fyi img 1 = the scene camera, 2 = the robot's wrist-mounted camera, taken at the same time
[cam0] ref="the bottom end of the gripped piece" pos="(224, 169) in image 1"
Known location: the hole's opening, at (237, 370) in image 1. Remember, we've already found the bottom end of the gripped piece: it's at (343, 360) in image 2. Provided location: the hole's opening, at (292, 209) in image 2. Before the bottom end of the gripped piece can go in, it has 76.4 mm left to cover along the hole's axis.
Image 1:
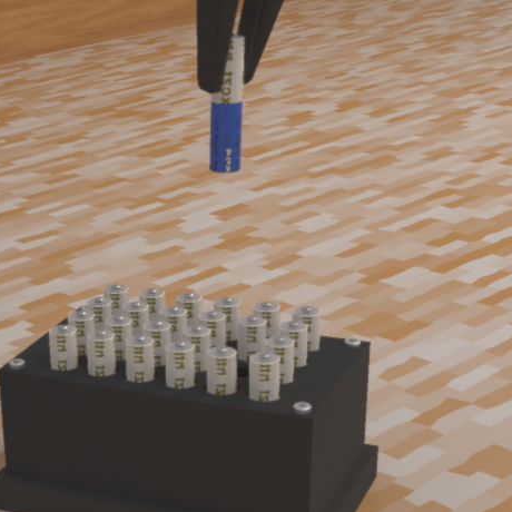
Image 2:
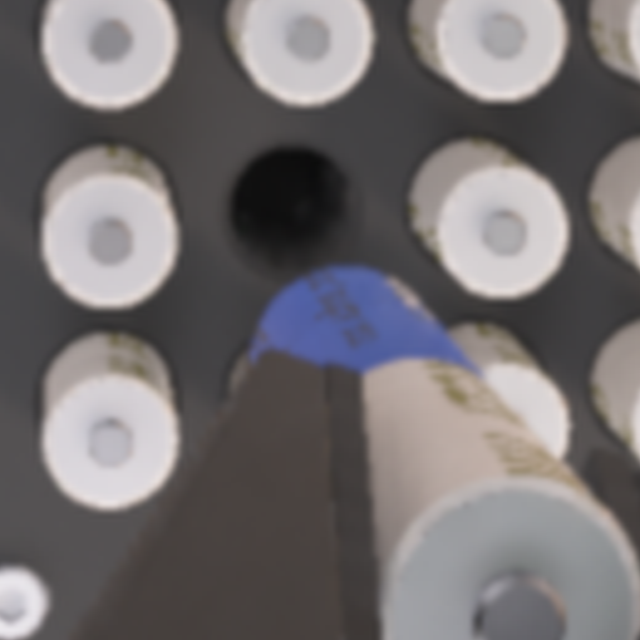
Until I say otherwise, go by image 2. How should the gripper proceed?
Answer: Swing the gripped piece's tail end 2 deg left, pivoting on its tip. Move the gripped piece 4.1 mm right and 3.5 mm down in the image. Then push it straight in.
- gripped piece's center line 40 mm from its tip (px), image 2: (492, 582)
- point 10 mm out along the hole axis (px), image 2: (303, 228)
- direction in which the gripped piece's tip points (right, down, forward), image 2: [-0.14, 0.03, 0.99]
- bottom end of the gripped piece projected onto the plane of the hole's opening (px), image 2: (245, 169)
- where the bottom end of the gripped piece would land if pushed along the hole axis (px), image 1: (224, 373)
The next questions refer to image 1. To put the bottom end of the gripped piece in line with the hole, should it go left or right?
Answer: right
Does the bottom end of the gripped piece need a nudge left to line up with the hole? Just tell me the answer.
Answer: no
